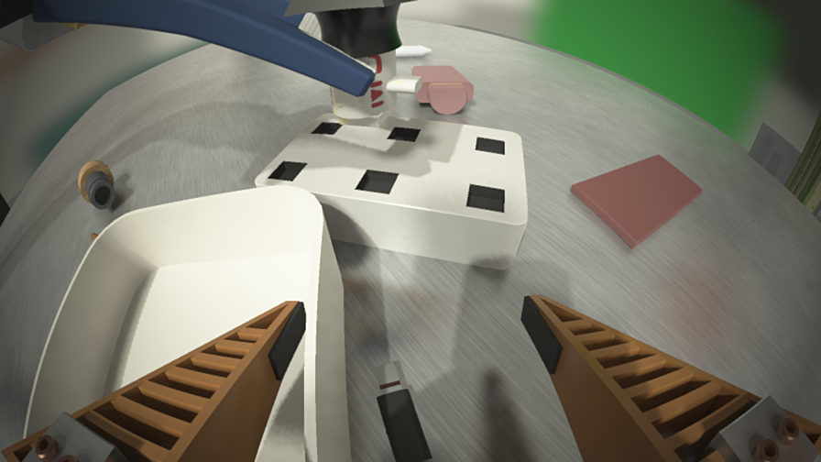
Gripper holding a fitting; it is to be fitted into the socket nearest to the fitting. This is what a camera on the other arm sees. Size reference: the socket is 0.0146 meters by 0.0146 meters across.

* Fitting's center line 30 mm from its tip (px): x=360, y=32
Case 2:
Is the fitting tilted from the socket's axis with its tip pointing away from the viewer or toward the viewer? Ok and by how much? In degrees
0°
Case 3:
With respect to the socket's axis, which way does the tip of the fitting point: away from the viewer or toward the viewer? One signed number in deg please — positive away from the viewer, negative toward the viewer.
0
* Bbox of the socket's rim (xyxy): [354, 169, 399, 194]
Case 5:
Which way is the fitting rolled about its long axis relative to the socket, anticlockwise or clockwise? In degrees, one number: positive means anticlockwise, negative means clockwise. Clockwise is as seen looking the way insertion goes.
-2
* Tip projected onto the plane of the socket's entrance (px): x=373, y=186
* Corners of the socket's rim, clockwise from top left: x=366, y=169, x=399, y=173, x=389, y=194, x=354, y=189
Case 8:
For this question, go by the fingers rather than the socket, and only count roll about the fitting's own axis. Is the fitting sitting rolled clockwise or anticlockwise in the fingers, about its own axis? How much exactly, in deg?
Clockwise, 18°
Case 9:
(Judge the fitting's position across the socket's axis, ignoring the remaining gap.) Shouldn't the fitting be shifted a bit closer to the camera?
No
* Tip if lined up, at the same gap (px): x=371, y=113
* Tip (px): x=366, y=117
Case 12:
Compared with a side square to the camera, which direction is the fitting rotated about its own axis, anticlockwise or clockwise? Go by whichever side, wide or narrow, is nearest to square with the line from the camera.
Clockwise
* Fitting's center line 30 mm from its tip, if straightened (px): x=360, y=32
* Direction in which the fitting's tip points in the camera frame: [0.01, 0.70, 0.72]
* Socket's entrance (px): x=377, y=181
